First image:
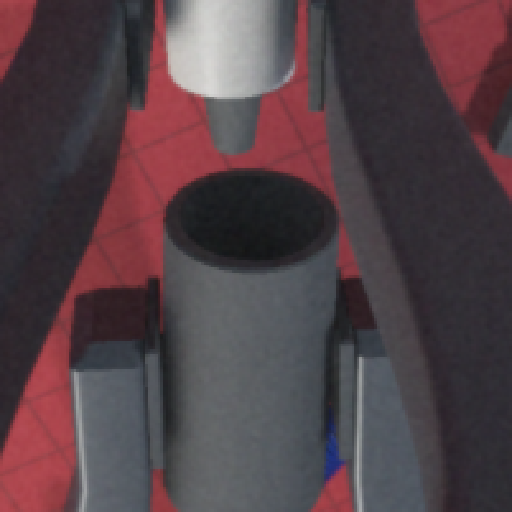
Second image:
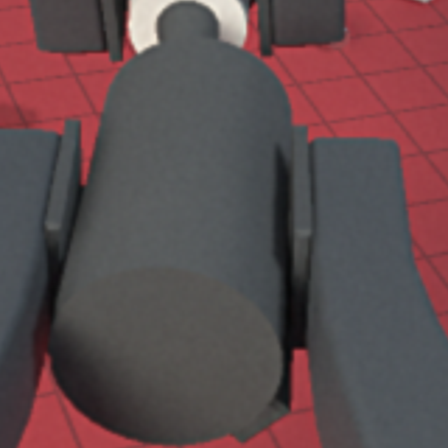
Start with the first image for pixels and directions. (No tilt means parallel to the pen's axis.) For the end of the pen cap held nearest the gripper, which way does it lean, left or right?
left
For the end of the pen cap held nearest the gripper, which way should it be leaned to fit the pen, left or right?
right
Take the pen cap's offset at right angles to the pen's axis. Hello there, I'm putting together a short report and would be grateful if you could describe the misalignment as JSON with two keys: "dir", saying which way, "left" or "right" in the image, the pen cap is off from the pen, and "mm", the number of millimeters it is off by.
{"dir": "right", "mm": 1.7}
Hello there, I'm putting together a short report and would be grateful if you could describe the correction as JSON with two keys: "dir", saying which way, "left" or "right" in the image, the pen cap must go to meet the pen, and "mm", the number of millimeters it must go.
{"dir": "left", "mm": 1.7}
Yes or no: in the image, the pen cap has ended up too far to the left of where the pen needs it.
No
